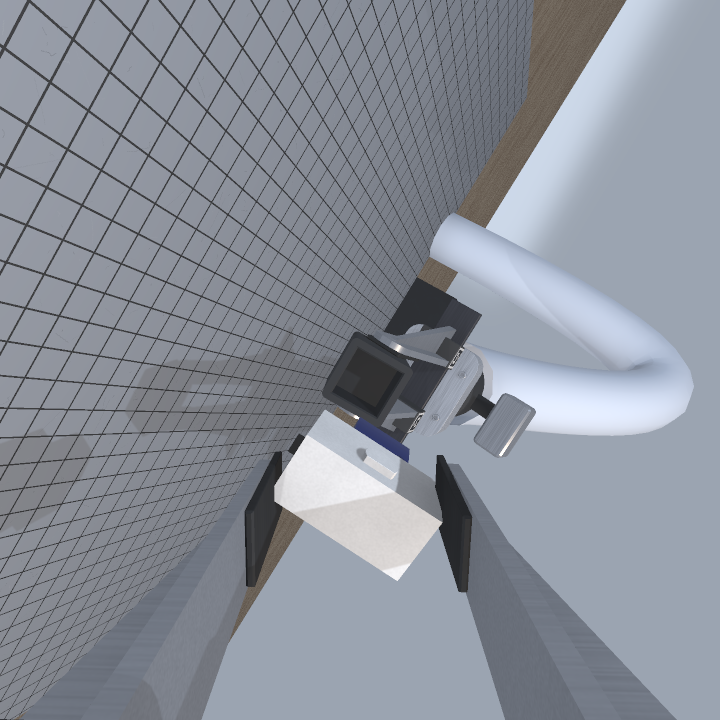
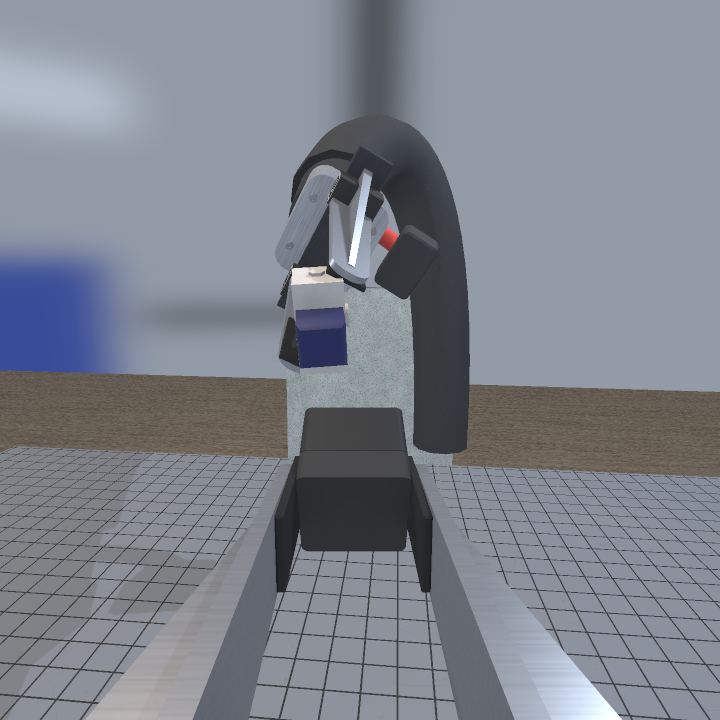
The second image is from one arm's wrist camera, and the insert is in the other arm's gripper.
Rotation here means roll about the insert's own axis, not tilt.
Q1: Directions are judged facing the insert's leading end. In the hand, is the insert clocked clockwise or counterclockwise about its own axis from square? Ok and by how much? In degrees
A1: counterclockwise, 31°
